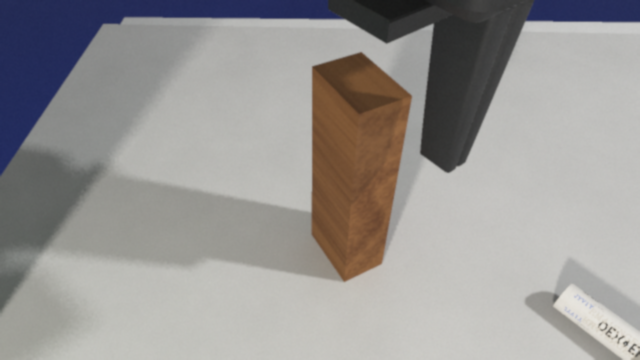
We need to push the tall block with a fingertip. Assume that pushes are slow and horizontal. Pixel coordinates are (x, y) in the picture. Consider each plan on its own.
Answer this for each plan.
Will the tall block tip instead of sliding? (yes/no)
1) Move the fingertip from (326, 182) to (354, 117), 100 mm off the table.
yes
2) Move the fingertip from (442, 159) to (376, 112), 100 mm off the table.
yes
